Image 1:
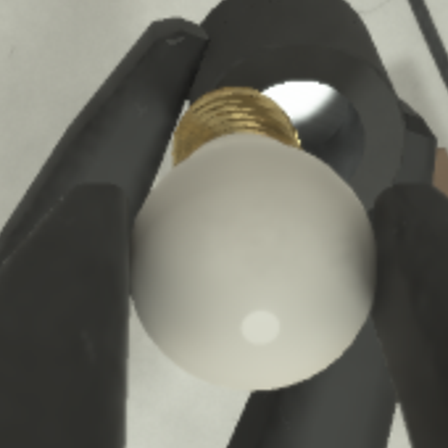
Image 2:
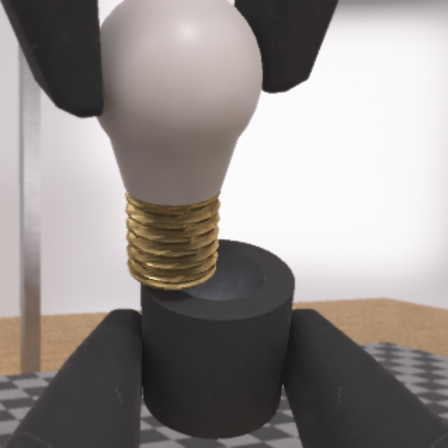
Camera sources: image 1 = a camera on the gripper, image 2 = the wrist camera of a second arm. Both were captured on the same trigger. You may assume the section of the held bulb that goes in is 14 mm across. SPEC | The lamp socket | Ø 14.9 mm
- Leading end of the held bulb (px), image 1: [234, 143]
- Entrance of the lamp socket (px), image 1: [298, 143]
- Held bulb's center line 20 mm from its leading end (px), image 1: [245, 223]
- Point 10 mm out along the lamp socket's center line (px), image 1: [307, 180]
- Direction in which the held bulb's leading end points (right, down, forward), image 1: [-0.02, -0.43, 0.90]
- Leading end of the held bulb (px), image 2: [172, 268]
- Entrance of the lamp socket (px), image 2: [217, 274]
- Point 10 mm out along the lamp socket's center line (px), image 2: [220, 216]
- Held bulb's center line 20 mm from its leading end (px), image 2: [173, 143]
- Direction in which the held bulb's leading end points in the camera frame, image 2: [0.00, 0.81, 0.59]
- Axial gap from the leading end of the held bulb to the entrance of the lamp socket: 2.1 mm
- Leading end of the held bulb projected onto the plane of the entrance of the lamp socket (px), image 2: [172, 280]
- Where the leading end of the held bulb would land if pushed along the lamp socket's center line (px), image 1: [233, 136]

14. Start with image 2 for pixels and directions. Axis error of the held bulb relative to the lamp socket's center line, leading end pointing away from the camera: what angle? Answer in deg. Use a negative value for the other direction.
0

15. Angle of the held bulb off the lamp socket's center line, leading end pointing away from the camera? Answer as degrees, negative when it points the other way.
0

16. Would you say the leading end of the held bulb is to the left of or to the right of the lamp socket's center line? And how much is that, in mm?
7.0 mm left

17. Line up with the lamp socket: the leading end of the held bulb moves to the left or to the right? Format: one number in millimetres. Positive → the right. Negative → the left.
7.0

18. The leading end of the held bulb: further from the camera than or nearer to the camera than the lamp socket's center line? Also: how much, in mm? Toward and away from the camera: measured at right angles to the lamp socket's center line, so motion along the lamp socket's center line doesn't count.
2.1 mm nearer

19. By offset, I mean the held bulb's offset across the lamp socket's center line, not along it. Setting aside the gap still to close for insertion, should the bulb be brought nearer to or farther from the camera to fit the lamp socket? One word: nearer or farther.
farther

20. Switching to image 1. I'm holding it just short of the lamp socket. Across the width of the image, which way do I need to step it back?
To the right.
